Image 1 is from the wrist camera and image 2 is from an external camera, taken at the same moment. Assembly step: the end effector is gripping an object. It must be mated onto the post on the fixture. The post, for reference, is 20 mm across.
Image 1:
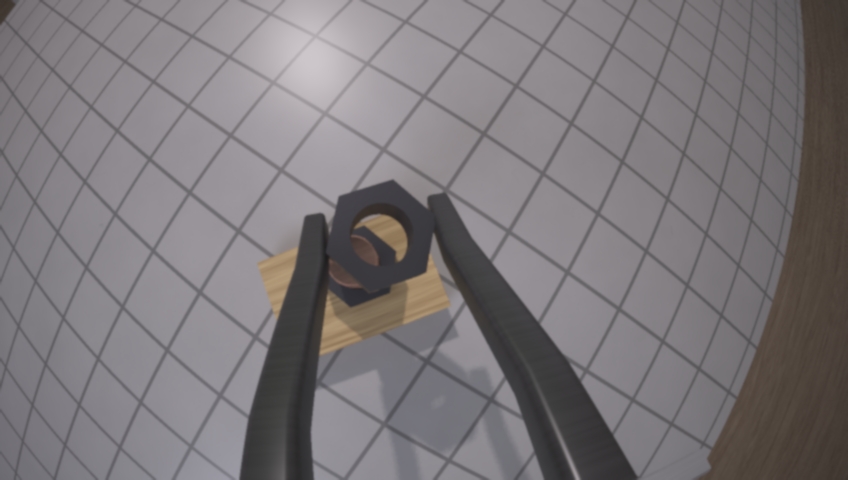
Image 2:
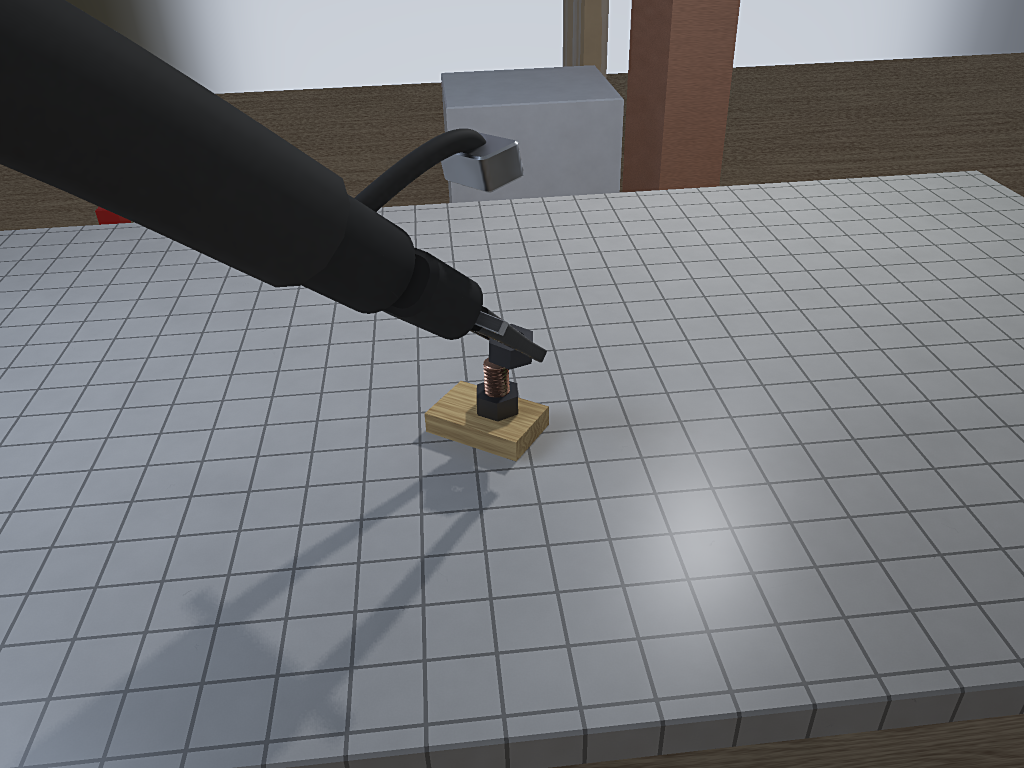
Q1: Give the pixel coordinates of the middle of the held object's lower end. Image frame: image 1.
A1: (378, 242)

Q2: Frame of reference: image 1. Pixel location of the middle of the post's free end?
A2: (351, 260)

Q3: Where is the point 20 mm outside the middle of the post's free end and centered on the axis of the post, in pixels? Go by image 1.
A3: (345, 254)

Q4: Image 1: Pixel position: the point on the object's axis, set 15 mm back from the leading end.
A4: (381, 235)

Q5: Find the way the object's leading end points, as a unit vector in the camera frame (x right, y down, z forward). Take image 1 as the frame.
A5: [-0.17, 0.16, 0.97]

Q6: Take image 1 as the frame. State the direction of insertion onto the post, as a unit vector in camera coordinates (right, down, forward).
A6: [-0.08, 0.15, 0.99]

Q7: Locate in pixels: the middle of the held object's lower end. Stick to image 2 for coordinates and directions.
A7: (510, 355)

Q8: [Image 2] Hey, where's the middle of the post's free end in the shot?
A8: (495, 361)

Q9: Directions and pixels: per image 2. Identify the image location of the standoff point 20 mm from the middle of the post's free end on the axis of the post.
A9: (495, 339)

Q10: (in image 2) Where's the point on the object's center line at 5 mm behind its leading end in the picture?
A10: (510, 350)

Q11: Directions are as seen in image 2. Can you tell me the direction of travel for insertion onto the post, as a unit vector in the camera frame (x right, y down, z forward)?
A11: [0.02, 0.84, 0.55]

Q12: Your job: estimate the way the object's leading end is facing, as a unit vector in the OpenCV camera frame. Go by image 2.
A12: [-0.04, 0.81, 0.59]

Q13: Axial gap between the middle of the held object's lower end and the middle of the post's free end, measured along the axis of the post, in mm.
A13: 7.7 mm

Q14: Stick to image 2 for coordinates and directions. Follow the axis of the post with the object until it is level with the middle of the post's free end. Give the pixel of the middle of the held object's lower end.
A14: (510, 364)

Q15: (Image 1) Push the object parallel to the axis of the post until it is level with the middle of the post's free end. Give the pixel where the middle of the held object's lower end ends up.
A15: (379, 245)

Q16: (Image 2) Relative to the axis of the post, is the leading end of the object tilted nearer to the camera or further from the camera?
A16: further

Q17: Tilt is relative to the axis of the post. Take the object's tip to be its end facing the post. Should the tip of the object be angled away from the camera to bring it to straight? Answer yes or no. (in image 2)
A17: no

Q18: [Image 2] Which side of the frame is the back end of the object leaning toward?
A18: Right

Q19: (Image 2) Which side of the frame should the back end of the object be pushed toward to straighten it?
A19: Left

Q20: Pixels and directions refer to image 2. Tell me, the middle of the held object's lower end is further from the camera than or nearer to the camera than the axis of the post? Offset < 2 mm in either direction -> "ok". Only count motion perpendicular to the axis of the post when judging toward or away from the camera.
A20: nearer

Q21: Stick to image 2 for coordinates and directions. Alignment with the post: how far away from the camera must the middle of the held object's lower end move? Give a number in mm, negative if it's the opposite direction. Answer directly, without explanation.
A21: 4.7

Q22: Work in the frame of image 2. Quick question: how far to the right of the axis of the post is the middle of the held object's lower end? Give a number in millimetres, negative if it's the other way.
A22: 11.0

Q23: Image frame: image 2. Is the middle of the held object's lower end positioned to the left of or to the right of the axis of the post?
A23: right

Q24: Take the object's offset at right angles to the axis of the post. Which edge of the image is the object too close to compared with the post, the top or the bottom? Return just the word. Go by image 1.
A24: top

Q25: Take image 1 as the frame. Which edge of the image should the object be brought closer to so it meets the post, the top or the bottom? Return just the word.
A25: bottom
